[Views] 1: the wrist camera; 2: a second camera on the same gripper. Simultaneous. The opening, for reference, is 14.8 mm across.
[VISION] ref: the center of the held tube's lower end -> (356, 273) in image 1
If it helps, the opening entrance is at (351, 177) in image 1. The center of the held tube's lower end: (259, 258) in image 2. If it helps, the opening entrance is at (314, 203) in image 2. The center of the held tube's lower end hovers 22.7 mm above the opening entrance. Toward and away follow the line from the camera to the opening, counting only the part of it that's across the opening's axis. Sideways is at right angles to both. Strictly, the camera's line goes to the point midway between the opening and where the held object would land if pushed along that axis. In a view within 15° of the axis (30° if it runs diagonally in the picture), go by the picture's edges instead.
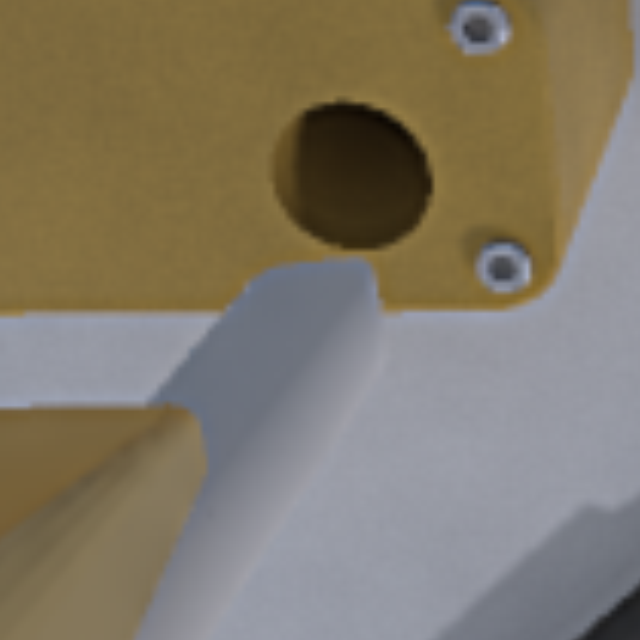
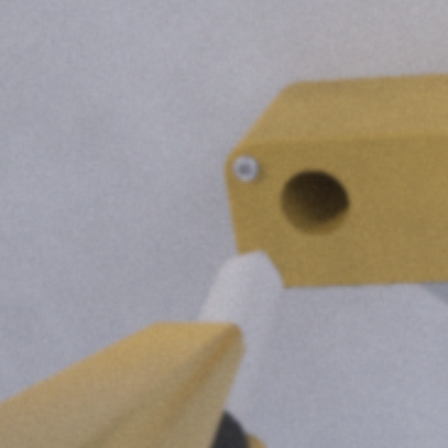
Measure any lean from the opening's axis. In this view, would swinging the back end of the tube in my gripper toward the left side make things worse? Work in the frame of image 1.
Yes
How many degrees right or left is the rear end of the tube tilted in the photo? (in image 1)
3° left.
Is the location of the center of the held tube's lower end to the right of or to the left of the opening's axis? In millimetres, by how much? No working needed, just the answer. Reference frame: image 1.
right, 6.7 mm
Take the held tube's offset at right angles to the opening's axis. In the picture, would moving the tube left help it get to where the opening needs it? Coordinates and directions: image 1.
Yes
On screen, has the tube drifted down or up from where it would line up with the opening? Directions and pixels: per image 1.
Up
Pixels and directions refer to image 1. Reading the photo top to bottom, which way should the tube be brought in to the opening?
Toward the bottom
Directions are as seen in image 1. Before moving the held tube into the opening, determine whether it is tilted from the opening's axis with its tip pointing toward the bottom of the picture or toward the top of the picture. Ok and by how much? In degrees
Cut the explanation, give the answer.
down, 1°
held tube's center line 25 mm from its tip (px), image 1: (235, 434)
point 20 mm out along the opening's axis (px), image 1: (284, 274)
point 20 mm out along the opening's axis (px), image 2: (297, 244)
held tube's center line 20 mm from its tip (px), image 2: (240, 313)
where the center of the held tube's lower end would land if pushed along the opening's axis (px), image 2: (284, 210)
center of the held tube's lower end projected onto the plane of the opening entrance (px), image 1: (423, 162)
